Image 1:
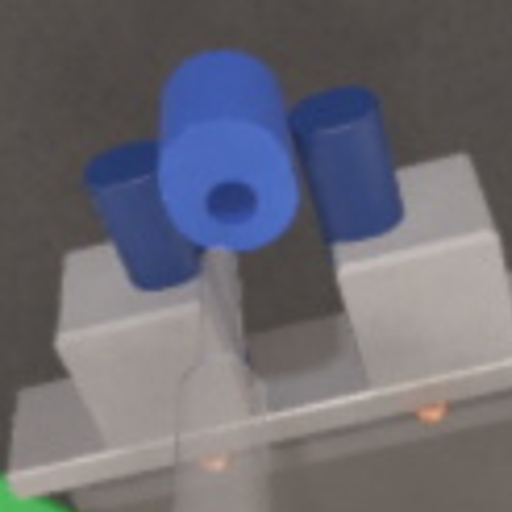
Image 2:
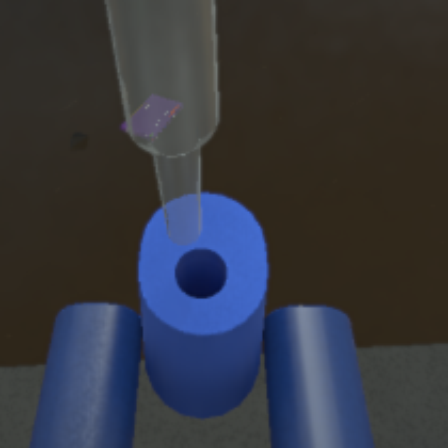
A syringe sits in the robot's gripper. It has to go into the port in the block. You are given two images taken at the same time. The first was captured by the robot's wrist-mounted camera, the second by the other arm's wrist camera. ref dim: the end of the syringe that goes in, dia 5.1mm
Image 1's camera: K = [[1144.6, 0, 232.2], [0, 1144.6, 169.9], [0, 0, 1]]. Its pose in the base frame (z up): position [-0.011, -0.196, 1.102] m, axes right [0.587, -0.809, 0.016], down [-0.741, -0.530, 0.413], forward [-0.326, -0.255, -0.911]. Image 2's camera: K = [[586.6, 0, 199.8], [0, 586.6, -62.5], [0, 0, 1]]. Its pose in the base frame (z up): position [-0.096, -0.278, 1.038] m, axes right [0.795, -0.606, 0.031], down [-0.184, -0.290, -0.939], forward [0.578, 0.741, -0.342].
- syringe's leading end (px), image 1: [219, 258]
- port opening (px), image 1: [231, 203]
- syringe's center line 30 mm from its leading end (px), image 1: [221, 468]
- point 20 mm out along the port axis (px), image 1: [236, 303]
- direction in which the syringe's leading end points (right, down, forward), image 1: [-0.02, -0.63, 0.78]
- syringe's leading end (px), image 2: [184, 228]
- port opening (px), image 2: [201, 272]
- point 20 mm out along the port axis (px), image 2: [201, 160]
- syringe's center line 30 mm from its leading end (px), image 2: [165, 43]
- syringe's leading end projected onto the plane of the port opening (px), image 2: [185, 279]
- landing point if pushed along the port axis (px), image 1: [218, 213]
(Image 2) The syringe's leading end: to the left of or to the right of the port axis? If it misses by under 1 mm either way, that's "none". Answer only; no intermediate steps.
left
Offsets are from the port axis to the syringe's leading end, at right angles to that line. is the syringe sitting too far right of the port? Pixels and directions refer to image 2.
no
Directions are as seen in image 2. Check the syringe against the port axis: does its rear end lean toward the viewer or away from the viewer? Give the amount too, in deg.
toward, 6 degrees
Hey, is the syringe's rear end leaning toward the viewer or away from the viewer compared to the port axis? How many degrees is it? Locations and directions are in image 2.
toward, 6 degrees
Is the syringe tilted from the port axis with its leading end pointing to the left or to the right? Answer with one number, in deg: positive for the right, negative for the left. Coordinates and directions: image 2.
3
